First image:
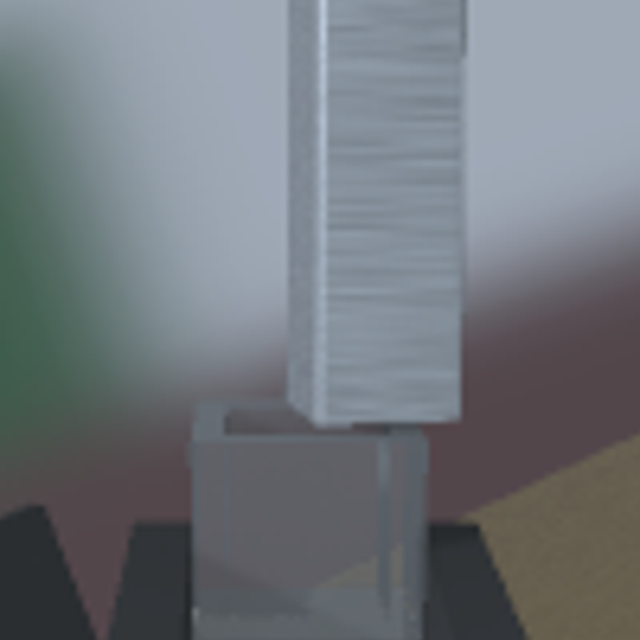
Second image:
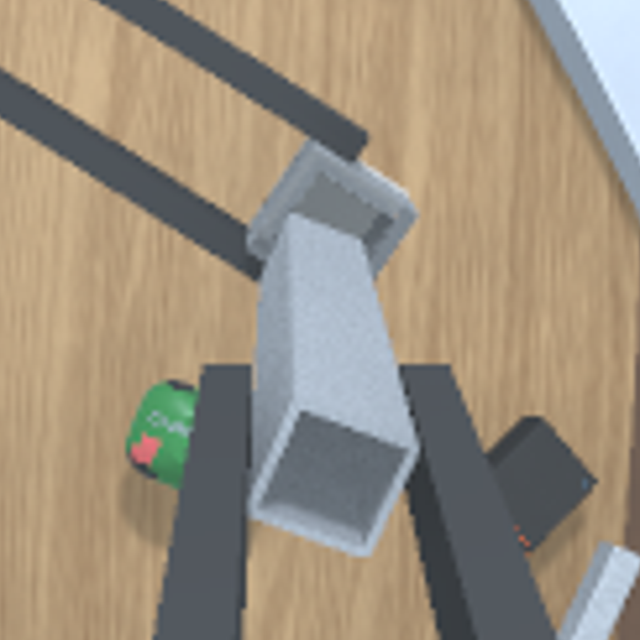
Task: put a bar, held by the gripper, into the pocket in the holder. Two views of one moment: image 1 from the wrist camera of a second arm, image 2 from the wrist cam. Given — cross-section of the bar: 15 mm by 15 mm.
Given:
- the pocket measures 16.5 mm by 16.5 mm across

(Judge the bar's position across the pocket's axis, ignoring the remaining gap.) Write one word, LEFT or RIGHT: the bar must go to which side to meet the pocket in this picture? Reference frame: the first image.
LEFT
